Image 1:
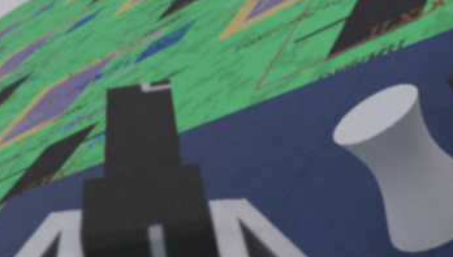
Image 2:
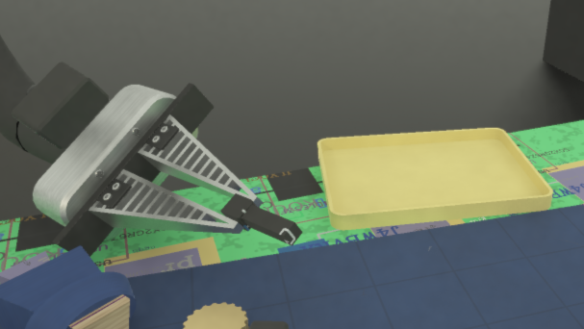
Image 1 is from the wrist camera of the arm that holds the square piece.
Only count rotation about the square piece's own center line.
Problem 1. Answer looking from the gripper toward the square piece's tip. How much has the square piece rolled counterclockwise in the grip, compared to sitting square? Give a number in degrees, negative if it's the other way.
5
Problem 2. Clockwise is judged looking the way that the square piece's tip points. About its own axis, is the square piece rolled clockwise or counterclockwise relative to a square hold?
Counterclockwise
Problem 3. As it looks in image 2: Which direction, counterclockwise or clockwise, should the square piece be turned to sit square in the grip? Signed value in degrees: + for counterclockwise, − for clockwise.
5
